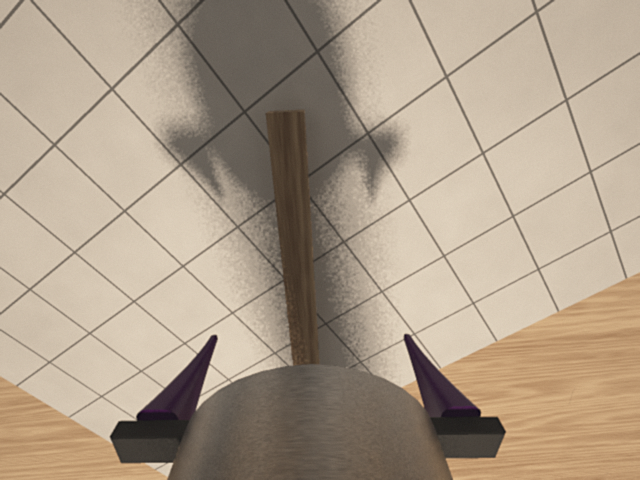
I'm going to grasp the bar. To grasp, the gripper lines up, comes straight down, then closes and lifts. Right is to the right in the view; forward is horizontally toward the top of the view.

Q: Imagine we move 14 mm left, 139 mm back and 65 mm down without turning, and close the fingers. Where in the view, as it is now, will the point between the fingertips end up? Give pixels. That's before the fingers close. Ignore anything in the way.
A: (296, 410)

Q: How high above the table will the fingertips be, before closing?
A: 5 mm

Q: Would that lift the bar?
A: Yes

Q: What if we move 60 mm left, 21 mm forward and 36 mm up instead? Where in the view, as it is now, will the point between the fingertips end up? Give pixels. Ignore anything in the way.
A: (124, 368)

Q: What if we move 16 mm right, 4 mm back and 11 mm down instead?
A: (343, 327)
